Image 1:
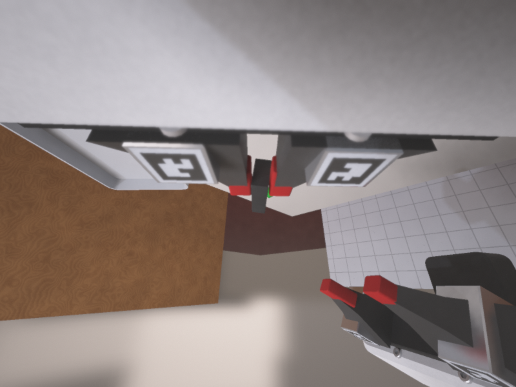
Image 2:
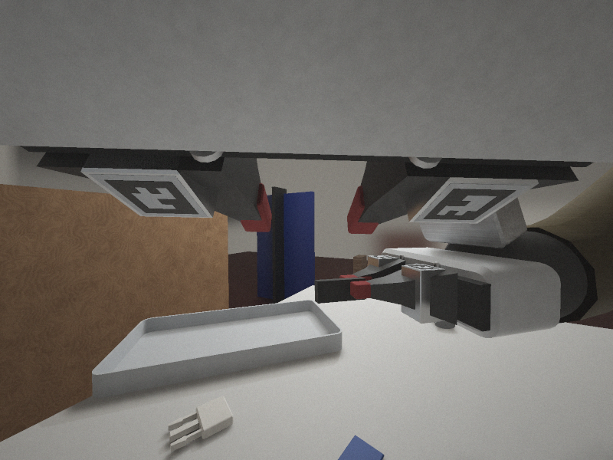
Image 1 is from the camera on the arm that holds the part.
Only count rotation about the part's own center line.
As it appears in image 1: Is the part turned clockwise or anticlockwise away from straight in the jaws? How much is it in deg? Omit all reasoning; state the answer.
clockwise, 7 degrees
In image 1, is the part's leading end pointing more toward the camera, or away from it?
away
